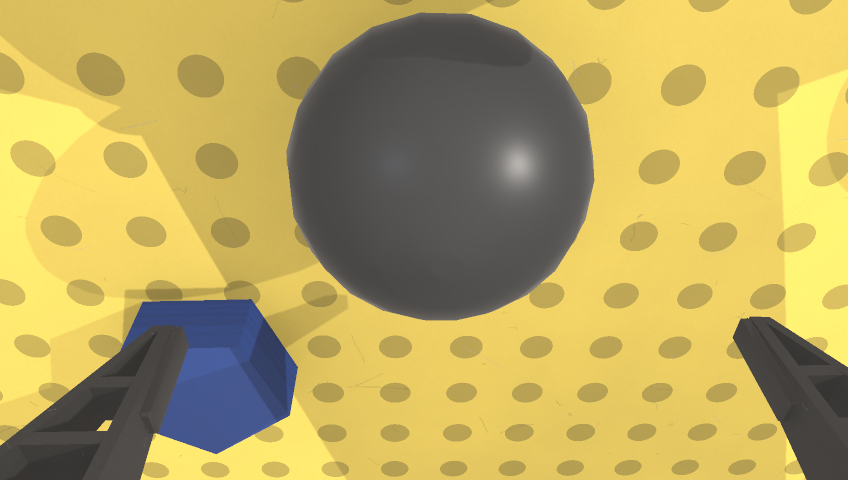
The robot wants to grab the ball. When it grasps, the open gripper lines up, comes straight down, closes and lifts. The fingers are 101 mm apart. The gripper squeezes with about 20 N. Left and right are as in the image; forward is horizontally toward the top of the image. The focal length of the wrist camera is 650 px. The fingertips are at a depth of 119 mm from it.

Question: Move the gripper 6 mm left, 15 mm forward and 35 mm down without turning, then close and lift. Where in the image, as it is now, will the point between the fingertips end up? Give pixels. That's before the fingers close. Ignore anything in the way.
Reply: (427, 160)

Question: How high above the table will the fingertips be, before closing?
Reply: 17 mm

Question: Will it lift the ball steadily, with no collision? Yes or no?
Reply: Yes

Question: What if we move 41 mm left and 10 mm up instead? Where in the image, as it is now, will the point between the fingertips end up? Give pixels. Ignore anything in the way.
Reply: (225, 379)

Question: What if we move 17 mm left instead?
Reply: (370, 332)

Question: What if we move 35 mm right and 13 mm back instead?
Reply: (636, 375)

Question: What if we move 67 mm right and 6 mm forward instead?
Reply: (836, 300)

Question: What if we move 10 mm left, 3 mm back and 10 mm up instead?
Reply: (410, 386)

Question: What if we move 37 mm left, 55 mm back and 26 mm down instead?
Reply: (309, 406)
